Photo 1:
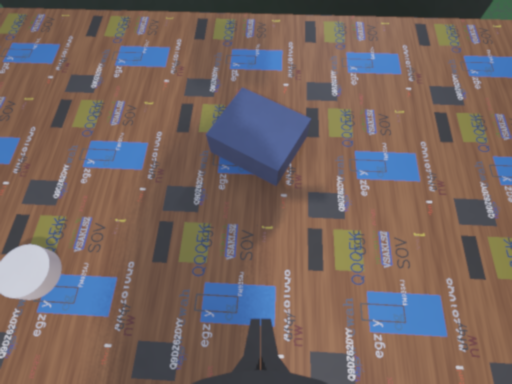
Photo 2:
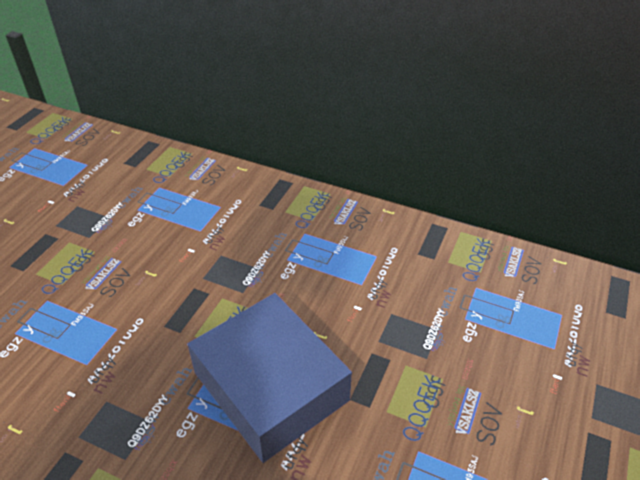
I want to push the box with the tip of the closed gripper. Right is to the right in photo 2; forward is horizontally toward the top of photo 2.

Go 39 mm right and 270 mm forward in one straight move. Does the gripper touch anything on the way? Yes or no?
No
